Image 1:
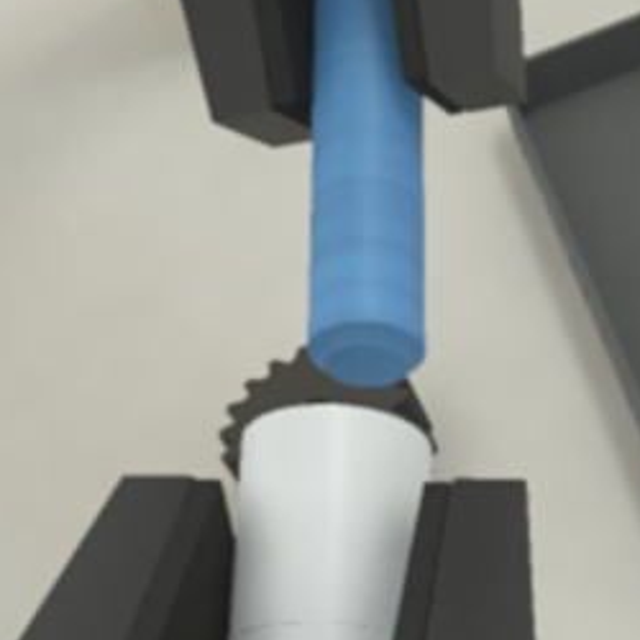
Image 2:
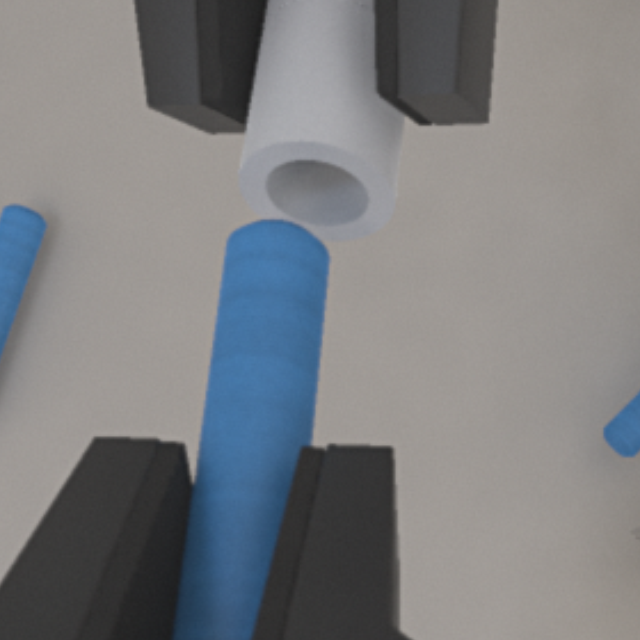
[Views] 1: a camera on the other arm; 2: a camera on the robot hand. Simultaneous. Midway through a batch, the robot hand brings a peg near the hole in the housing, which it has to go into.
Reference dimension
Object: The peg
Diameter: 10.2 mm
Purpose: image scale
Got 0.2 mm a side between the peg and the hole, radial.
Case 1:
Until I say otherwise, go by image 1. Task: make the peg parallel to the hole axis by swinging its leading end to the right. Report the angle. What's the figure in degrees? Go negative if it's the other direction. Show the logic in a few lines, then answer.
Leading end at (366, 366)
30 mm back along its center line: (368, 83)
If it were straight, that would be at (376, 81)
The difference has a component of 7.7 px to the left
At about 10.85 px/mm, that's 7.7 / 10.85 = 0.7 mm
Its rear end leans asin(0.7 / 30) = 1° that way, so its leading end points to the right
=> -1
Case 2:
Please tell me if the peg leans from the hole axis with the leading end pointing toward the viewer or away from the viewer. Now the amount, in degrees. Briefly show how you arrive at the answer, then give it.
Leading end at (366, 366)
30 mm back along its center line: (368, 83)
If it were straight, that would be at (376, 81)
The difference has a component of 3.4 px away from the viewer
At about 7.31 px/mm, that's 3.4 / 7.31 = 0.5 mm
Its rear end leans asin(0.5 / 30) = 1° that way, so its leading end points toward the viewer
=> toward, 1 degree
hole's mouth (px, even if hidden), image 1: (338, 447)
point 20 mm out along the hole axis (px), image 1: (346, 247)
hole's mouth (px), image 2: (317, 194)
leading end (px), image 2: (279, 241)
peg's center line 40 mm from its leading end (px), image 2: (235, 623)
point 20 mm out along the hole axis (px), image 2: (293, 363)
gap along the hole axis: 6.8 mm
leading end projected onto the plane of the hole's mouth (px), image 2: (288, 185)
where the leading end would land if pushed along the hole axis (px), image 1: (364, 438)
